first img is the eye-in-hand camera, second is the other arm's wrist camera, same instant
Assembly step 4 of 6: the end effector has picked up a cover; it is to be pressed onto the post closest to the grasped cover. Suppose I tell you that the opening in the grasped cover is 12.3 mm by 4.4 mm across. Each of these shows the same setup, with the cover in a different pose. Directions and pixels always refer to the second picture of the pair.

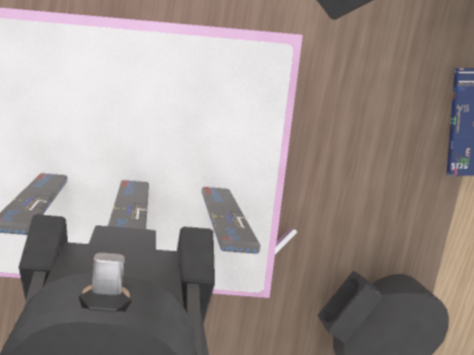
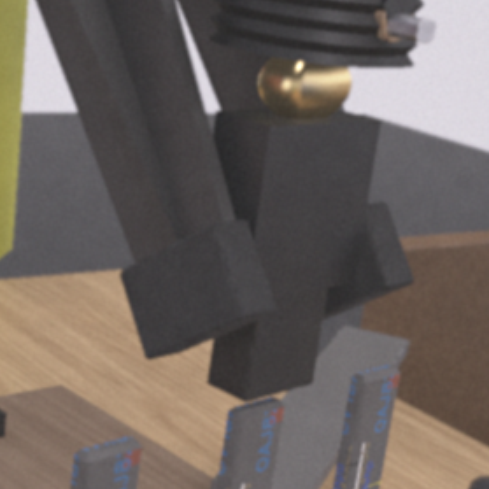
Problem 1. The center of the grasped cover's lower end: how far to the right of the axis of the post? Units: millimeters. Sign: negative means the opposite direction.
0

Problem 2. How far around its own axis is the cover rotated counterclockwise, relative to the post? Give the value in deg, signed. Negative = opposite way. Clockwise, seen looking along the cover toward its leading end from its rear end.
0.0
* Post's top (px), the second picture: (257, 403)
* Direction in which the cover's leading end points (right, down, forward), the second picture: [-0.12, 0.96, 0.25]

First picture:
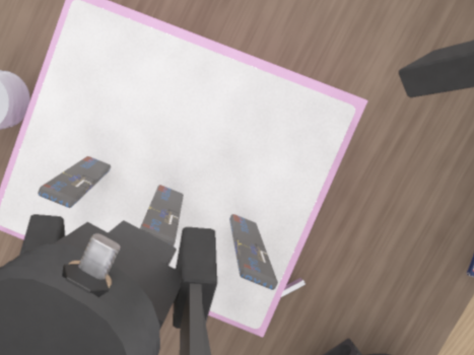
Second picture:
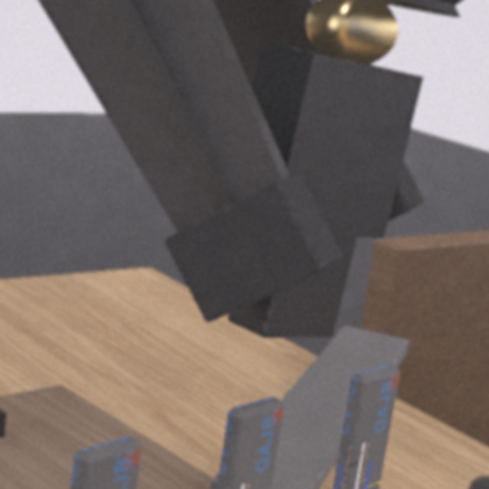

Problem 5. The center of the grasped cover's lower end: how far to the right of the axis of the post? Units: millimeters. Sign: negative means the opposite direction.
2

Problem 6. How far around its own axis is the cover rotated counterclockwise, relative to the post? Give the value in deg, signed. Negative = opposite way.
-4.0
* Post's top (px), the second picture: (257, 403)
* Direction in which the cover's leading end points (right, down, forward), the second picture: [-0.21, 0.96, 0.16]

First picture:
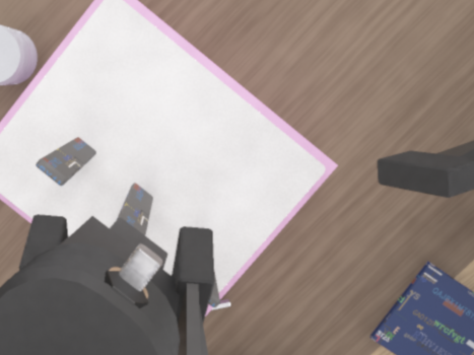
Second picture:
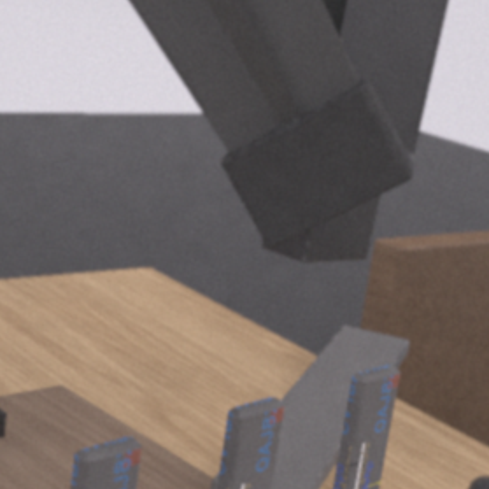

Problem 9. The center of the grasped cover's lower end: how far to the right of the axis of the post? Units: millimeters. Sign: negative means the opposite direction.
5

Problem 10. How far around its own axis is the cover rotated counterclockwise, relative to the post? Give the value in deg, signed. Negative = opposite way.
2.9
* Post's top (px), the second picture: (257, 403)
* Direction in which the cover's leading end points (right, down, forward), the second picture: [-0.19, 0.96, 0.19]
